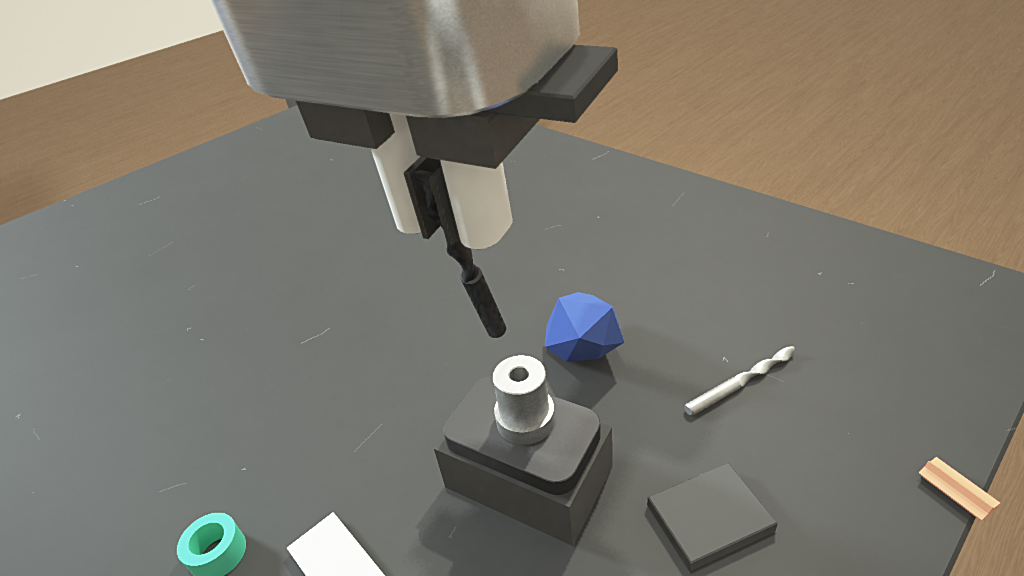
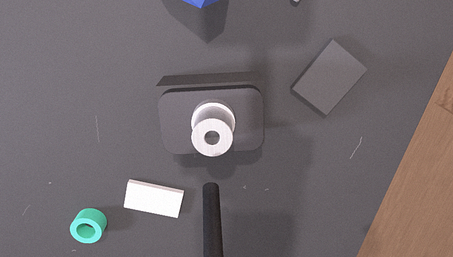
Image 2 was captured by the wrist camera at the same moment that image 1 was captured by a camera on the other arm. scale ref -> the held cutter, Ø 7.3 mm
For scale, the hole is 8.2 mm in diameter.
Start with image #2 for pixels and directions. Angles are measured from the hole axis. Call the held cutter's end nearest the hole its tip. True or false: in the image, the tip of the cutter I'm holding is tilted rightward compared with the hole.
False
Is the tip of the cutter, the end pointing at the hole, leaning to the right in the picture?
No
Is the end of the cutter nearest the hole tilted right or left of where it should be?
left
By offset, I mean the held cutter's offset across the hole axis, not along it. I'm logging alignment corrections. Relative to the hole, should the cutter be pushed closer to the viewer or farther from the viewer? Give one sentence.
It should be pushed closer to the viewer.
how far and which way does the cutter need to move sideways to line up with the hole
1 mm left
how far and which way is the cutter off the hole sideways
1 mm right
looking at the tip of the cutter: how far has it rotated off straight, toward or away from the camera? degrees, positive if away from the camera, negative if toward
-17°
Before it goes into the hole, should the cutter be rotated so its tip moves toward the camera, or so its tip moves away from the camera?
It should be rotated so its tip moves away from the camera.
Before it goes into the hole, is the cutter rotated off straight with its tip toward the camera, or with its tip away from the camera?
It's rotated with its tip toward the camera.
